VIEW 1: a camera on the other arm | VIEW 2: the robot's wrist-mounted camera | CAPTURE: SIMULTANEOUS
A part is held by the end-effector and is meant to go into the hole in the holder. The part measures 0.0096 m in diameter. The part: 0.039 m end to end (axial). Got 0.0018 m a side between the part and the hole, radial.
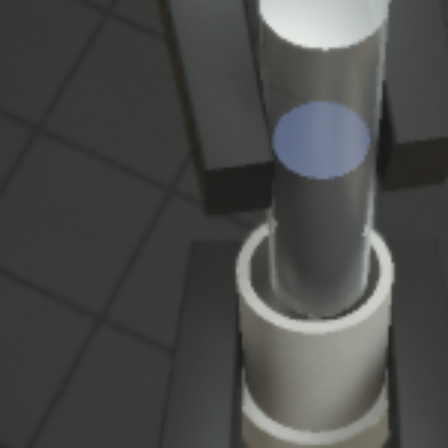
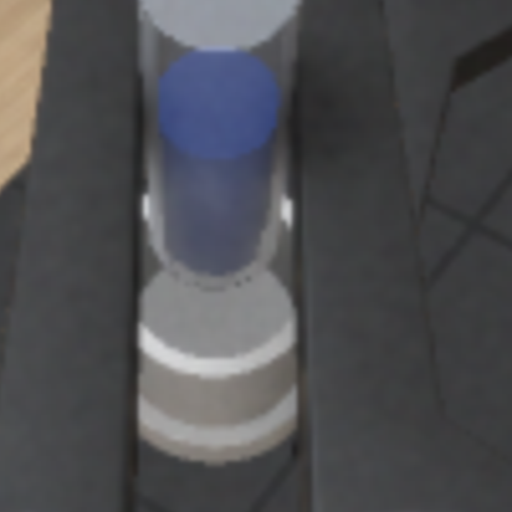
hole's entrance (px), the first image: (314,269)
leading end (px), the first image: (318,279)
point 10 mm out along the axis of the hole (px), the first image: (314,204)
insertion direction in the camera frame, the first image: [0.01, 0.60, 0.80]
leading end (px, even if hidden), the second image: (215,232)
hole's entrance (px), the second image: (214,271)
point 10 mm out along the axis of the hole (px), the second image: (214,233)
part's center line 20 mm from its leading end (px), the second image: (217,117)
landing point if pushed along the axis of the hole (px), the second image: (215,238)
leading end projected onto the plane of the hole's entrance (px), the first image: (318,288)
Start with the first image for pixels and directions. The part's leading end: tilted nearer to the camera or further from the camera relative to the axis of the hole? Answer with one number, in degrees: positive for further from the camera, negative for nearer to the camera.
6
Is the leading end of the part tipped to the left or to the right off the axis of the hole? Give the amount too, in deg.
1° left
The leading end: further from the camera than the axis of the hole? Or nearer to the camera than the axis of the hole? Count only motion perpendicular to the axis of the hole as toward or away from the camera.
nearer
